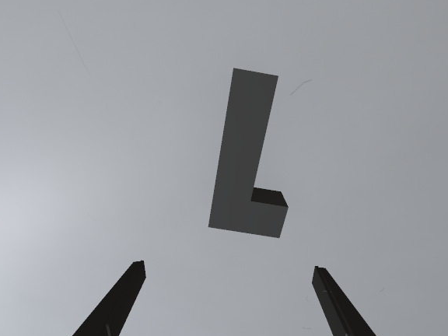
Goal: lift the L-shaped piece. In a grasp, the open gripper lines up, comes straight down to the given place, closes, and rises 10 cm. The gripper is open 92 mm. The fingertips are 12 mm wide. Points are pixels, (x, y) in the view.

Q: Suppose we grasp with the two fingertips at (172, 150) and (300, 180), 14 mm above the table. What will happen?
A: It's held firmly, and lifts cleanly.
